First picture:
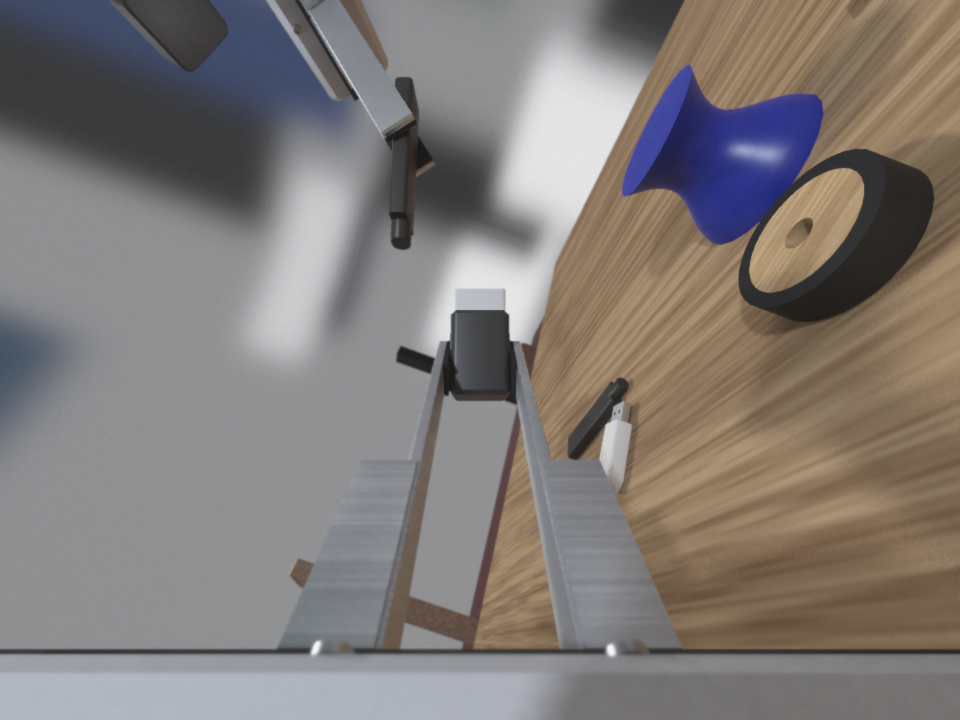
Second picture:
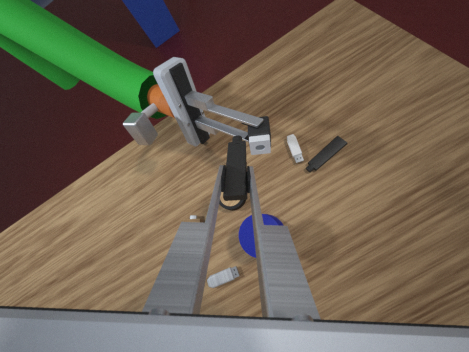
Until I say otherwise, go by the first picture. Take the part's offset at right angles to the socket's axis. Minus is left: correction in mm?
33.4 mm

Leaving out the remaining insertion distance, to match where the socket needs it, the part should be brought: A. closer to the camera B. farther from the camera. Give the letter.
B
